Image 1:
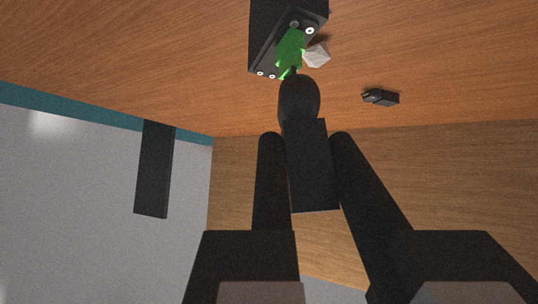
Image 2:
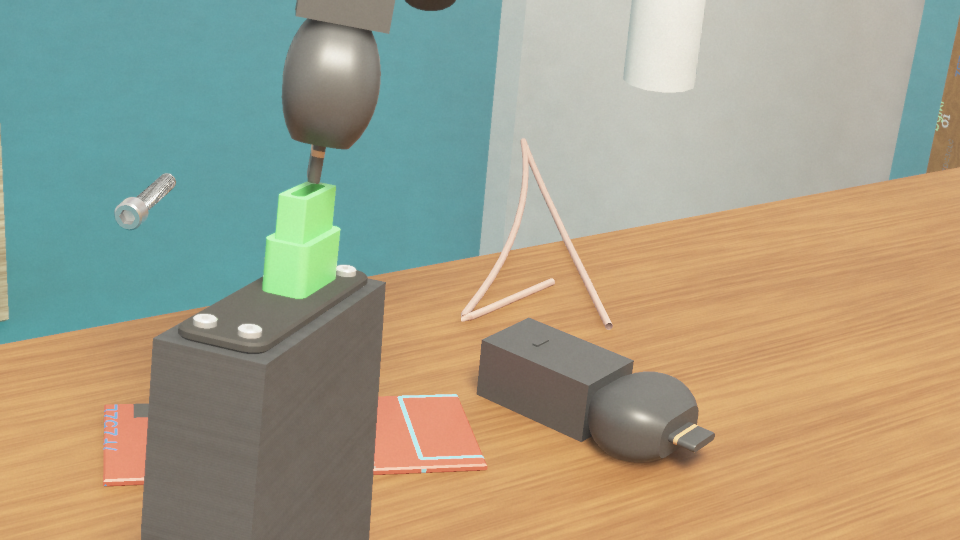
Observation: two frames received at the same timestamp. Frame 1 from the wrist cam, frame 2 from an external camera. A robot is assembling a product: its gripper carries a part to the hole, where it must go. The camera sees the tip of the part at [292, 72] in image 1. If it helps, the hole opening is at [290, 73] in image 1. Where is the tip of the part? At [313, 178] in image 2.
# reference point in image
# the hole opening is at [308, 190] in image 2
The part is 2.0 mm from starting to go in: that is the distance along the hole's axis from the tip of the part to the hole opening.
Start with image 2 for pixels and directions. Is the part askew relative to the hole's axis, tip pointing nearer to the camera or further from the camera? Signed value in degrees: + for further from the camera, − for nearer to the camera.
-4
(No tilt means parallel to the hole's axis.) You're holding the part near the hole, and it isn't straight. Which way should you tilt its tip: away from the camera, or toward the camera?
away
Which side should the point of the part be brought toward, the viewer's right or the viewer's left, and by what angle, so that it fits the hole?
The viewer's right, 5°
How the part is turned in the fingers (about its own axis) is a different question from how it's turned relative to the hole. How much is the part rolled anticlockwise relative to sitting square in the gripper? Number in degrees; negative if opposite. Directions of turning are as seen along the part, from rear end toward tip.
0
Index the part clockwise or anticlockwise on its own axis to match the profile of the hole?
clockwise
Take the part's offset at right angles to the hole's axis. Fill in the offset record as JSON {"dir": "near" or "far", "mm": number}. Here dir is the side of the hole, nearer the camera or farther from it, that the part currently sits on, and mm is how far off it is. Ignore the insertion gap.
{"dir": "far", "mm": 3.6}
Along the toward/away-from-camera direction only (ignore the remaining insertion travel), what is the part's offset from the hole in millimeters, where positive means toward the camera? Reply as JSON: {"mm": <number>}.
{"mm": -3.6}
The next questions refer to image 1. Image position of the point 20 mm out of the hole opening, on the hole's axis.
[290, 102]
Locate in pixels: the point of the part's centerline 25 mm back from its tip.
[297, 109]
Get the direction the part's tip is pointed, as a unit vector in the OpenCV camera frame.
[-0.08, -0.95, 0.30]
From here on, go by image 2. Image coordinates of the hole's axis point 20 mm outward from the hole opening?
[315, 107]
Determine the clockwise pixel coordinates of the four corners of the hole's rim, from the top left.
[288, 194], [313, 183], [327, 185], [302, 197]
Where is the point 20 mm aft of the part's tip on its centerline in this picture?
[327, 96]
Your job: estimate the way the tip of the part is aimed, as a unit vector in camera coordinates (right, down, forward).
[-0.19, 0.96, 0.20]
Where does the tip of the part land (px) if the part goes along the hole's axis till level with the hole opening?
[312, 186]
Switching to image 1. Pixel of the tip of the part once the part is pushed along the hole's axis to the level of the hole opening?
[292, 69]
